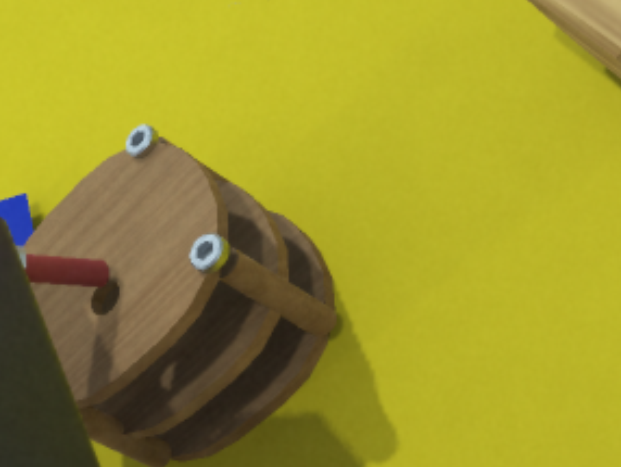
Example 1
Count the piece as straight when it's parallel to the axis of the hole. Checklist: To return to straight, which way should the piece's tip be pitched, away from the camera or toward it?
The tip should be pitched 4° away from the camera.
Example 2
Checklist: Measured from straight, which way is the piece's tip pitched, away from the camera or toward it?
The tip is pitched 4° toward the camera.
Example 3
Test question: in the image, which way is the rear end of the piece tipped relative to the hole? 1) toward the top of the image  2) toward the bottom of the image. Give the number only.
2
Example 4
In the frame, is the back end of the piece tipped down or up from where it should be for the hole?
down
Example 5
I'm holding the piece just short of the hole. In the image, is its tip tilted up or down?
Up
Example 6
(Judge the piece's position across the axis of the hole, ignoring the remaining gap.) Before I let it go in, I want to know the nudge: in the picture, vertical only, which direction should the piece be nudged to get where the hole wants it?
Down
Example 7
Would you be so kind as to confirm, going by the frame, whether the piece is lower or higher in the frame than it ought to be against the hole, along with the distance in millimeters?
Higher, 3.3 mm
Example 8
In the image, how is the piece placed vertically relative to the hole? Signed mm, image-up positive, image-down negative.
+3.3 mm
